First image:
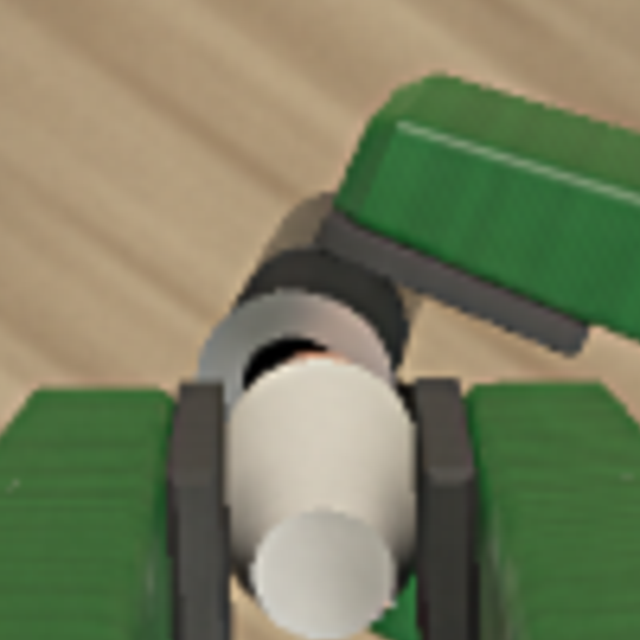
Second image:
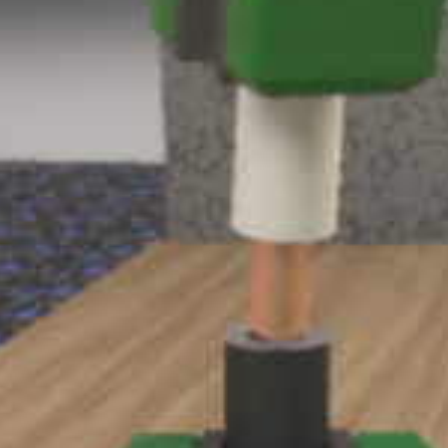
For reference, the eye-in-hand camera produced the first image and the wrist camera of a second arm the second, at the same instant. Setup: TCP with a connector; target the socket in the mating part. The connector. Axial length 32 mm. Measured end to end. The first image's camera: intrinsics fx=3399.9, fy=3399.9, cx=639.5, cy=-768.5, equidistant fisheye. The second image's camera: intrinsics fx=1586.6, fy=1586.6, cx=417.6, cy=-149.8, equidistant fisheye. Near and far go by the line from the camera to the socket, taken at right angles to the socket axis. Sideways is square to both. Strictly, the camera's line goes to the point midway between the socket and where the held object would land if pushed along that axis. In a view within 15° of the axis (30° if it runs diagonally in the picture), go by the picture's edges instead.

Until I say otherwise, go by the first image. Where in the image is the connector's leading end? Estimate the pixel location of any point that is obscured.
(318, 395)
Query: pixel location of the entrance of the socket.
(294, 386)
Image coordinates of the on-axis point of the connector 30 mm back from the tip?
(323, 560)
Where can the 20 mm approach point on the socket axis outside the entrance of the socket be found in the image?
(247, 491)
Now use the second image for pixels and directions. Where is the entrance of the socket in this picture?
(276, 335)
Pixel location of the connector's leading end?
(278, 335)
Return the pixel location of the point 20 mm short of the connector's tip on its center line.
(288, 135)
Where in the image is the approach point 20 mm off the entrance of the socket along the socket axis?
(275, 133)
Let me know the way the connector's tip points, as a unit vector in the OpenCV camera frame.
[-0.07, 1.00, 0.04]
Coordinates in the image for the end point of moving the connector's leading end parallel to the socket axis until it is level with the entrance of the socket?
(278, 339)
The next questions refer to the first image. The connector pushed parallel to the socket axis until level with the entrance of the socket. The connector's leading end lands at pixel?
(319, 393)
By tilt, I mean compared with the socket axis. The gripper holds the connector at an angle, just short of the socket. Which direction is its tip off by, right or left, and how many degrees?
Left, 6 degrees
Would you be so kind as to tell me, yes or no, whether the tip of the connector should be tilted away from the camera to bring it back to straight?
No
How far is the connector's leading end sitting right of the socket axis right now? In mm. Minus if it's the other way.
+1
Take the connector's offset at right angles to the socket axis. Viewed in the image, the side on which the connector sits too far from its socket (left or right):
Right
